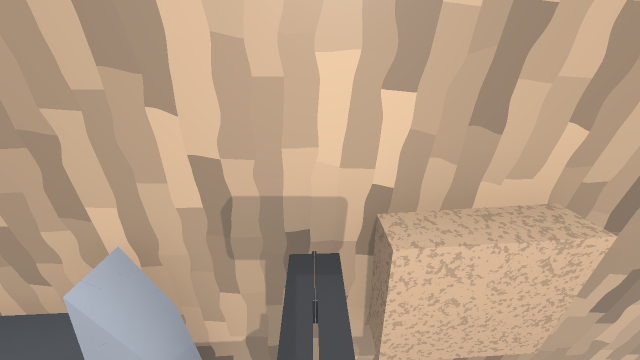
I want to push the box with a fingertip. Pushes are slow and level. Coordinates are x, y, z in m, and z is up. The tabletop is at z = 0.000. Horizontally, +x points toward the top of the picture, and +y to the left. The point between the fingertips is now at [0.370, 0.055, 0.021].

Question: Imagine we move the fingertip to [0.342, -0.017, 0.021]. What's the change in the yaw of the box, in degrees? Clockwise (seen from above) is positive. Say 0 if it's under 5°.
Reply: 0
